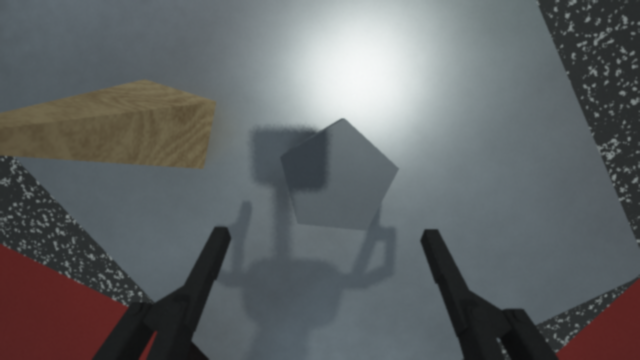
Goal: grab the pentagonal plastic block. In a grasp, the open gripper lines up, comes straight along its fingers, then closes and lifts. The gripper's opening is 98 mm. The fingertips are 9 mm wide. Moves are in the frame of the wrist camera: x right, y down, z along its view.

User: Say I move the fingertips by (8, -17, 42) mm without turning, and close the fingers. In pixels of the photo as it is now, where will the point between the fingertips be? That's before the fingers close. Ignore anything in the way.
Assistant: (335, 195)

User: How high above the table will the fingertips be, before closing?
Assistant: 35 mm

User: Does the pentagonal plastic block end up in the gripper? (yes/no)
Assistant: no

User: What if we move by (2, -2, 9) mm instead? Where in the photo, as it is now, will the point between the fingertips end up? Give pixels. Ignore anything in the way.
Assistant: (328, 225)

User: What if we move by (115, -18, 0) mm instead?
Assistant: (551, 197)
